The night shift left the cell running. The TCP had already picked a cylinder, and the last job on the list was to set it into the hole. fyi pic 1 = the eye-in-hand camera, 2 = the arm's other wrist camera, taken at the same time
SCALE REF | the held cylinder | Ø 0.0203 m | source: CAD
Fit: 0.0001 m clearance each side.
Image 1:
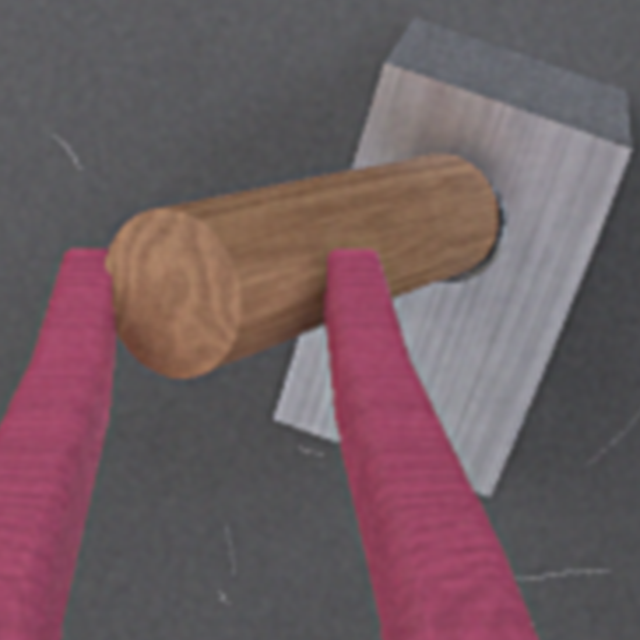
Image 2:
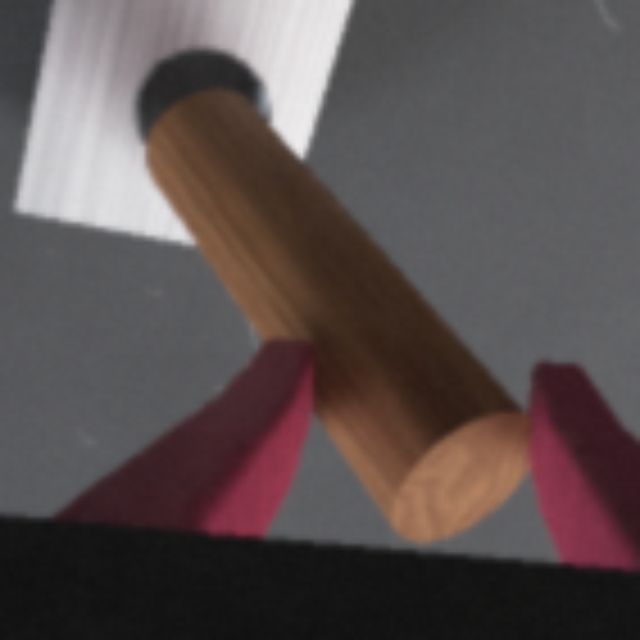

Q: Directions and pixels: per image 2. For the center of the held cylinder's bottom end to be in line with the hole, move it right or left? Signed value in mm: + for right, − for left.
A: 0.6
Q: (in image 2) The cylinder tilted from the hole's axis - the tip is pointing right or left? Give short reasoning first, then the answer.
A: Tip at [205, 146]
50 mm back along its center line: [358, 340]
If it were straight, that would be at [234, 305]
The difference has a component of 119.6 px right
At about 7.97 px/mm, that's 119.6 / 7.97 = 15.0 mm
Its tail end leans asin(15.0 / 50) = 17° that way, so its tip points left
=> Left
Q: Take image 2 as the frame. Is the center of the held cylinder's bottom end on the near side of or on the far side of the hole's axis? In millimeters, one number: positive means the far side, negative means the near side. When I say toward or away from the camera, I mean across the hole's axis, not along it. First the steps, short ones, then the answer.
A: Image 2: tip at [205, 146], hole at [203, 113]
Image 1: tip at [442, 214], hole at [444, 223]
Let g be the gap along the axis, d the offset away from image 2's camera, and s the offset to the right in image 2
s ≈ -0.6 mm
In image 2 it looks 5.1 mm out along the axis: 0.36 g + 0.93 d = 5.1
In image 1 it looks -1.3 mm out along the axis: 0.36 g - 0.86 d + 0.35 s = -1.3
Solving: g = 5.2 mm, d = 3.5 mm
=> 3.5
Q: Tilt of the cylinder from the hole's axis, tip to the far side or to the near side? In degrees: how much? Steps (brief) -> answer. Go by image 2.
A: Tip at [205, 146]
50 mm back along its center line: [358, 340]
If it were straight, that would be at [234, 305]
The difference has a component of 73.0 px to the far side
At about 6.7 px/mm, that's 73.0 / 6.7 = 10.9 mm
Its tail end leans asin(10.9 / 50) = 13° that way, so its tip points to the near side
=> Near side, 13°
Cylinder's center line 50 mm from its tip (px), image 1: [285, 260]
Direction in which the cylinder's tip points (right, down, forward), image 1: [0.57, -0.17, 0.81]
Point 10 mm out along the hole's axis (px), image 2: [208, 136]
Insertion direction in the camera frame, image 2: [-0.23, -0.48, 0.85]
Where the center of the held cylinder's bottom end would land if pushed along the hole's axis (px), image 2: [203, 134]
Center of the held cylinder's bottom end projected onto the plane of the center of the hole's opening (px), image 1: [446, 204]
